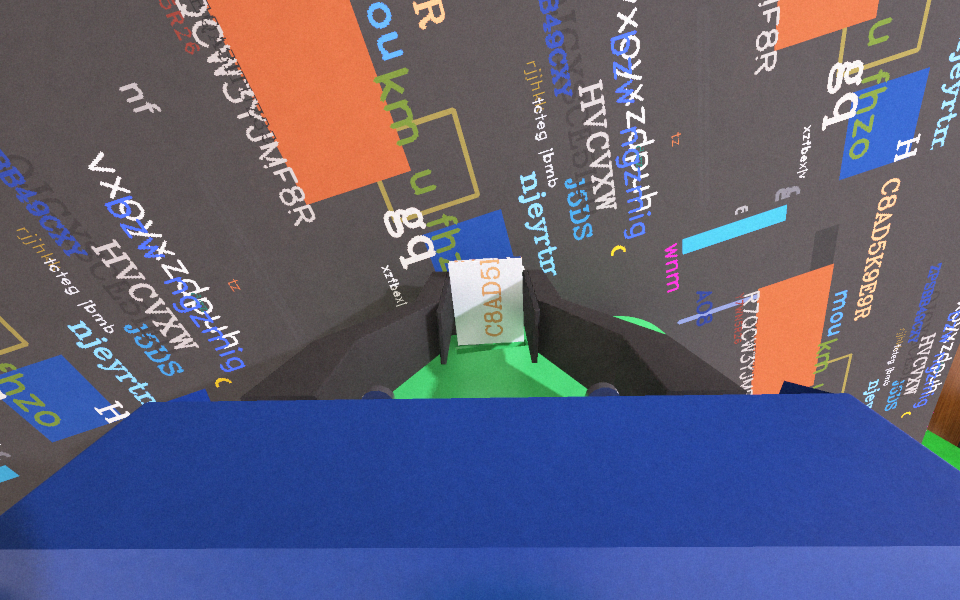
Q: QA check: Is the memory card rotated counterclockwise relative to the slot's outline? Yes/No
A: No
